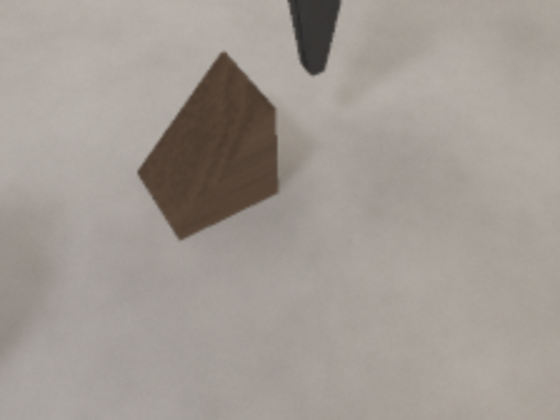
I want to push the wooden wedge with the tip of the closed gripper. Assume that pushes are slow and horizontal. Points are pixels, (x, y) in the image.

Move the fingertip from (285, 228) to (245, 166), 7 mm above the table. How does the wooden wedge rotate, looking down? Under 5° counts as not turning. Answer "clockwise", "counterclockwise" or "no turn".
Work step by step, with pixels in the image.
In the image, it goes mostly up.
The center of mass is at (218, 150). Projected to the push's height, it's at (220, 165).
The push's line passes right of the center of mass.
Pushing up, right of the center of mass, turns it counterclockwise.
Answer: counterclockwise
